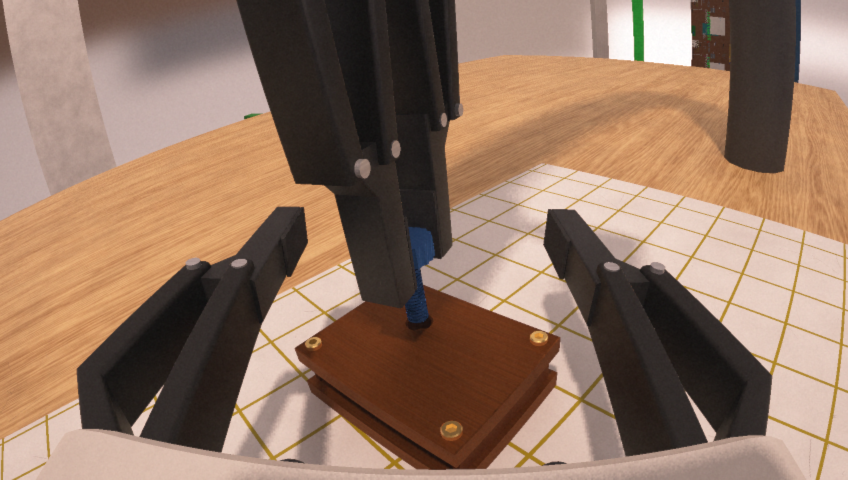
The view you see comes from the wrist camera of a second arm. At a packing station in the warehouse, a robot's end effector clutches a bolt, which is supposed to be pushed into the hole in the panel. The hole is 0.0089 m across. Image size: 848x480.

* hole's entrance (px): [419, 321]
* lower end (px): [418, 317]
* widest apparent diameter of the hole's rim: 24 px
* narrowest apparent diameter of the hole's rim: 15 px
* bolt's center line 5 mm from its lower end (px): [416, 306]
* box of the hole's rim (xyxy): [407, 314, 431, 329]
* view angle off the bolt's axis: 56 degrees
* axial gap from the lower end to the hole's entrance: 1.5 mm
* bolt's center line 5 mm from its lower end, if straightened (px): [416, 306]
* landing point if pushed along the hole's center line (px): [418, 320]
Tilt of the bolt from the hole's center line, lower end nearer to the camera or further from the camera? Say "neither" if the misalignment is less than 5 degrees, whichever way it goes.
neither
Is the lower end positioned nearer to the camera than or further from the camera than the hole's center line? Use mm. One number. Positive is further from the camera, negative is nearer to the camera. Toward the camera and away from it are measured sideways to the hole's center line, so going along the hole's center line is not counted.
0.8
